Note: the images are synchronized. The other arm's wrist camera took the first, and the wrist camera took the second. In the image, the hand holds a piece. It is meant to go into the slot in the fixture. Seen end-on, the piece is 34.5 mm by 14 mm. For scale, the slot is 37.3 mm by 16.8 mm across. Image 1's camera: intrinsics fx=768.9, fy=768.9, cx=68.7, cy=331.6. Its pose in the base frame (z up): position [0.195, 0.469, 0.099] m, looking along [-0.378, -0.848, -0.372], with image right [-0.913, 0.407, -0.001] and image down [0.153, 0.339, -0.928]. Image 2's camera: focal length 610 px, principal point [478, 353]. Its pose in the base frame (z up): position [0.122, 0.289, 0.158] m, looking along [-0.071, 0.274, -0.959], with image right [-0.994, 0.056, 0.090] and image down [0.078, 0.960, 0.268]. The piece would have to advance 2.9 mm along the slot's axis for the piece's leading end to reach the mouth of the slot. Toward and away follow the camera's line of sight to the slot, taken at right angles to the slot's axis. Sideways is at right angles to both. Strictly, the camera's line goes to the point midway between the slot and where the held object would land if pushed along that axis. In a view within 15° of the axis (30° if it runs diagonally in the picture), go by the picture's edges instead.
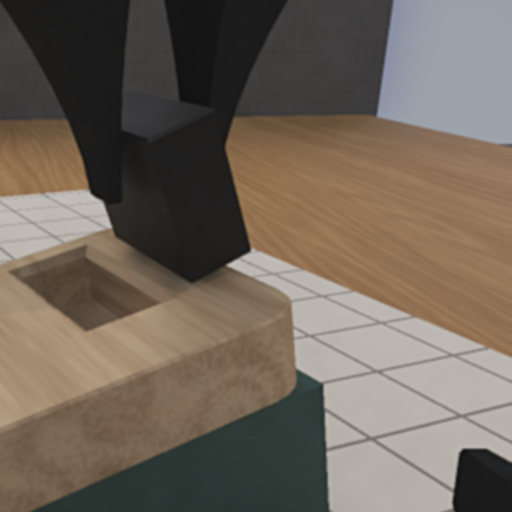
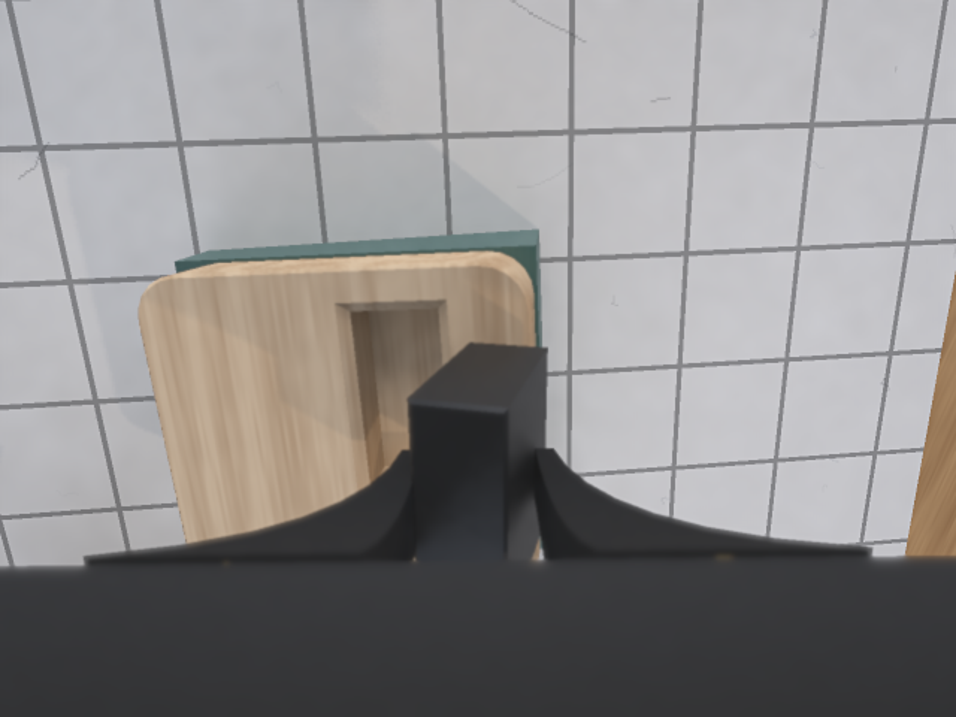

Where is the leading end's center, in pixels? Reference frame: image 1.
[178, 245]
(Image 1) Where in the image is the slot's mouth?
[85, 282]
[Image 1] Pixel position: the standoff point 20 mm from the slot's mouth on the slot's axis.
[68, 191]
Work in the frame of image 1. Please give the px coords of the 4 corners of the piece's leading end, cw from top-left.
[119, 238], [166, 213], [248, 253], [192, 283]
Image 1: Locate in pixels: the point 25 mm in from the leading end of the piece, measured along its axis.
[144, 135]
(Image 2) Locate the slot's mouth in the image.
[400, 408]
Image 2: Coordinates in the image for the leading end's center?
[508, 434]
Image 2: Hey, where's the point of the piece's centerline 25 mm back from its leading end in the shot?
[468, 503]
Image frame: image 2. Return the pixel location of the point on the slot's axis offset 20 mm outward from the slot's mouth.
[371, 454]
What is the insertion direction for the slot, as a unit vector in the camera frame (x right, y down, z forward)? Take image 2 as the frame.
[0.11, -0.28, 0.95]
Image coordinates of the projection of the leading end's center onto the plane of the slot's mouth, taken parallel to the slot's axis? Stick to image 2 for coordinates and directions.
[509, 428]
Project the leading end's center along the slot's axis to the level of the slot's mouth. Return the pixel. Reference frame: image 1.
[180, 258]
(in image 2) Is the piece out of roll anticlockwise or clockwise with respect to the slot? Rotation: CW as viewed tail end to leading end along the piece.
clockwise
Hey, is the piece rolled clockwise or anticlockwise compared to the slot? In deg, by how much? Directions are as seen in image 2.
clockwise, 3 deg
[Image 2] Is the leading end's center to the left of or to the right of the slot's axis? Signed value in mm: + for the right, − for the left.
21
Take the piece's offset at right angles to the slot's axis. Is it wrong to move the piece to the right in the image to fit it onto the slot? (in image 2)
Yes
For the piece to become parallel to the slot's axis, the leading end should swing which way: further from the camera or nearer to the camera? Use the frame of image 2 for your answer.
further
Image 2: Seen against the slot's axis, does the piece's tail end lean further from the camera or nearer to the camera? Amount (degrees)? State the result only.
further, 4 deg
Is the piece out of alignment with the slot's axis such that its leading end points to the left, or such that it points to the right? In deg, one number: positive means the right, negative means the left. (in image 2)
9
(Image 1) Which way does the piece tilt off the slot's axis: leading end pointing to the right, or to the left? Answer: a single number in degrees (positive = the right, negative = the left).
9
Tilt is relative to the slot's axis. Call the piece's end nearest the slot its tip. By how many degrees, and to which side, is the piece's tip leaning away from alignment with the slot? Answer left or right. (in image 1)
9 degrees, right
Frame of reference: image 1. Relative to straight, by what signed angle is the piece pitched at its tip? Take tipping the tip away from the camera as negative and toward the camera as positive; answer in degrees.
-4°
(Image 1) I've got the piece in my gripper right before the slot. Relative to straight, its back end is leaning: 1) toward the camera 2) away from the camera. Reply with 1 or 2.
1
